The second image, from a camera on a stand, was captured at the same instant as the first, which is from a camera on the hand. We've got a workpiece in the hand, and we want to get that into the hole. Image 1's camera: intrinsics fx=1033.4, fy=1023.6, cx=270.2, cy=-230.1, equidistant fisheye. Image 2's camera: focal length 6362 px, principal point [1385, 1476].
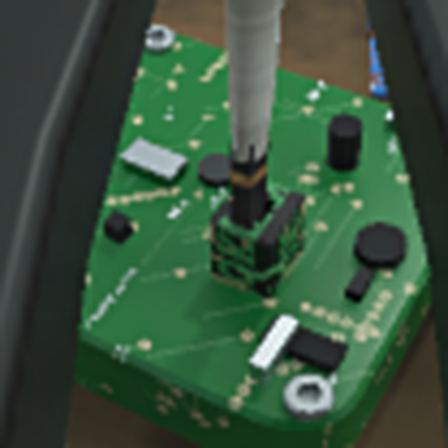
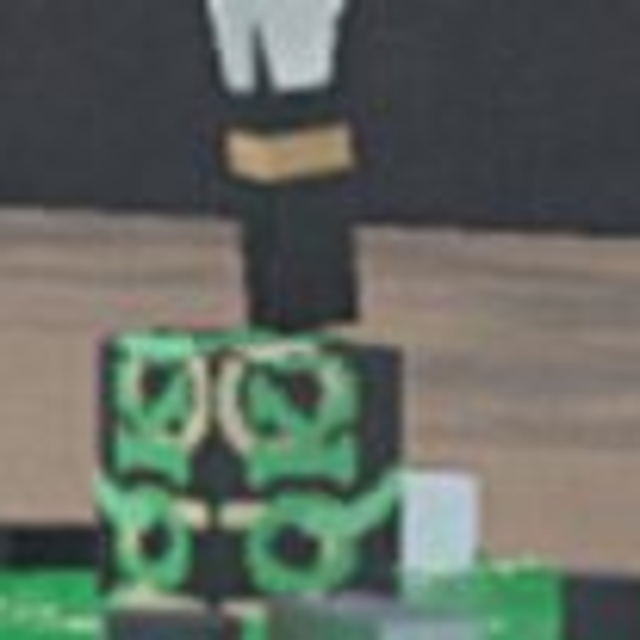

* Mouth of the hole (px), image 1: [258, 207]
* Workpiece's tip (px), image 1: [247, 218]
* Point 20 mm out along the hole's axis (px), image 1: [259, 100]
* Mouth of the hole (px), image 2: [251, 338]
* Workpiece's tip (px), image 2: [305, 326]
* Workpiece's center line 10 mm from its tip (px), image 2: [286, 107]
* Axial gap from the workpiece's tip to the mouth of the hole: 0.5 mm
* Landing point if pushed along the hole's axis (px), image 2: [304, 337]
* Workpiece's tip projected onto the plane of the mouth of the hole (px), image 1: [247, 220]

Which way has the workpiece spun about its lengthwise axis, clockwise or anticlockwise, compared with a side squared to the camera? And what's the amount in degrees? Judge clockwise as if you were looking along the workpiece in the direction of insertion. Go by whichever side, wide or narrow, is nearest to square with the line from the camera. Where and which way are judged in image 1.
Can't tell exactly from this view: somewhere between 60° clockwise and 17° clockwise. I'd look again from closer, or from another side.

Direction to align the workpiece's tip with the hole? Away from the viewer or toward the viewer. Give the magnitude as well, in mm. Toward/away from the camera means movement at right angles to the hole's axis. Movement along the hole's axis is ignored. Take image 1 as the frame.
Away, 2.5 mm

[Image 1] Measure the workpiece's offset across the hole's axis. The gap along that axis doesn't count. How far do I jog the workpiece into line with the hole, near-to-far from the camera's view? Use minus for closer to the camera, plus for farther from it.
+2.5 mm

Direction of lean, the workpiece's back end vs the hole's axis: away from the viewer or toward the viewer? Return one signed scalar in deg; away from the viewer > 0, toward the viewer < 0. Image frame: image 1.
+9

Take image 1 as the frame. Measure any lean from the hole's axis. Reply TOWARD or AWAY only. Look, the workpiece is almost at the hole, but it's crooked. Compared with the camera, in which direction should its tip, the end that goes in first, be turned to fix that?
AWAY

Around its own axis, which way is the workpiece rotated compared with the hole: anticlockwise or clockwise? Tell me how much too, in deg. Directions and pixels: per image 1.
Unclear from this view: somewhere between 12° clockwise and 18° anticlockwise. A closer look or another angle would help.

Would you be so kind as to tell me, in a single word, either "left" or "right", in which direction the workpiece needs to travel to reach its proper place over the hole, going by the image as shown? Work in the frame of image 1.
right

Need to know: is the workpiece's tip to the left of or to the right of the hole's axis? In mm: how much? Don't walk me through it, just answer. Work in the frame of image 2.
Right, 2.4 mm

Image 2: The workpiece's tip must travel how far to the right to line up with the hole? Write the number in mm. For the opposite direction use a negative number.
-2.4
